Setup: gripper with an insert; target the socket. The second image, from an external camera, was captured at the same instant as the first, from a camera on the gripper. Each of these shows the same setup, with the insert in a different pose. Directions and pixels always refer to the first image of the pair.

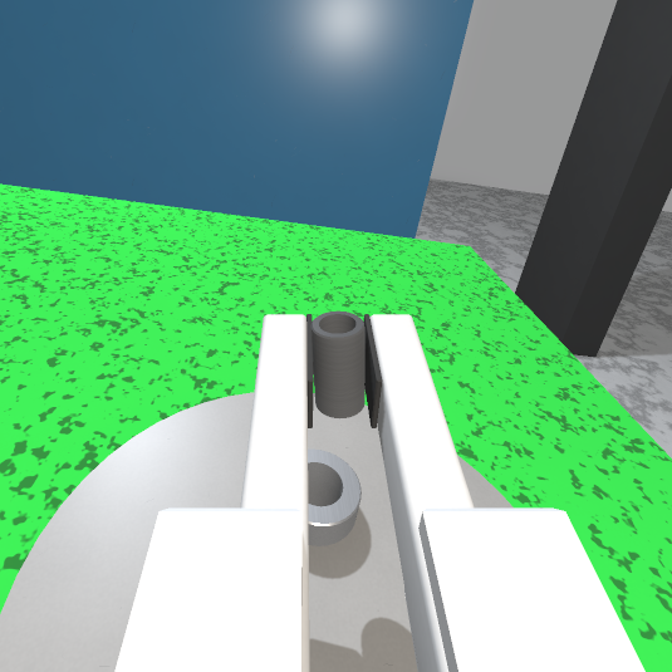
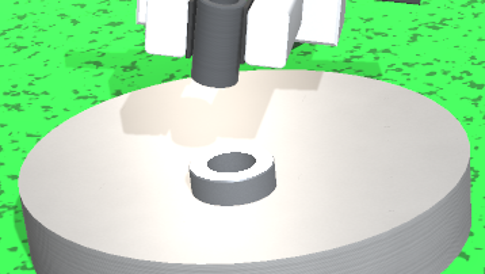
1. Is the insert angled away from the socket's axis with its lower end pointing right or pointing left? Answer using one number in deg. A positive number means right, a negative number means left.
11.1
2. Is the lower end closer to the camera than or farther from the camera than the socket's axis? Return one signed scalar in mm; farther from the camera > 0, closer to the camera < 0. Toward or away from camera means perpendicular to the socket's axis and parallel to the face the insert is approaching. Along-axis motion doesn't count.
2.9
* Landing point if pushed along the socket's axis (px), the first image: (324, 475)
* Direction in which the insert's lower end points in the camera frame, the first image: [0.05, 0.93, 0.35]

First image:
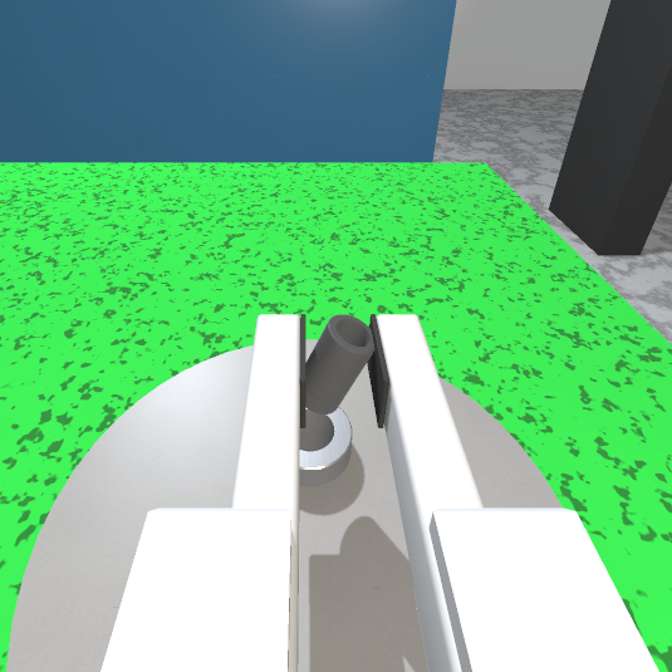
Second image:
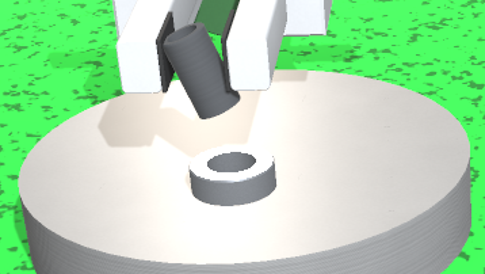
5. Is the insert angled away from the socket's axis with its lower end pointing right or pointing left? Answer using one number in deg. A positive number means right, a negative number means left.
-21.3
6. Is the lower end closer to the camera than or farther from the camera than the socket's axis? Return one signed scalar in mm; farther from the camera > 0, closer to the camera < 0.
-1.3
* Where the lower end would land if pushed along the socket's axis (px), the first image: (316, 433)
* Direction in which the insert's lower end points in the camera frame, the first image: [-0.36, 0.80, 0.48]

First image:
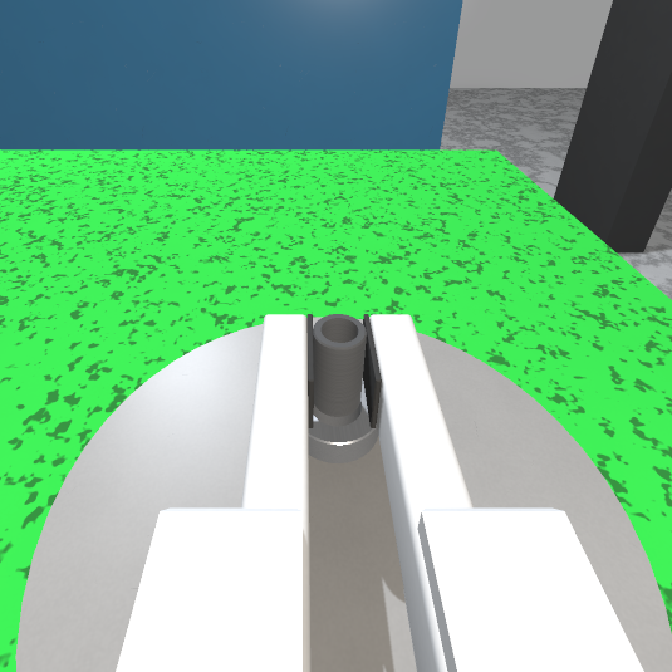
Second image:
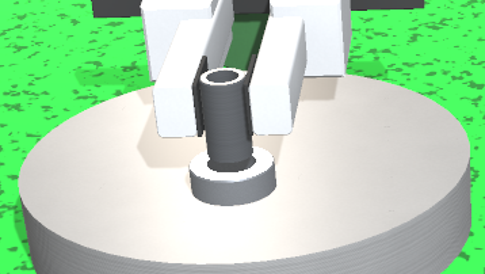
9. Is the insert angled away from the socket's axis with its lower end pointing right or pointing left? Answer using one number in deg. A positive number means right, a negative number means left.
0.0
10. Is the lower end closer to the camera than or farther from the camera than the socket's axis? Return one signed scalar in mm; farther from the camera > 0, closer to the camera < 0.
0.0
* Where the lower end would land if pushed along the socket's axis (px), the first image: (335, 404)
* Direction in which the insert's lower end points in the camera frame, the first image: [0.00, 0.87, 0.50]
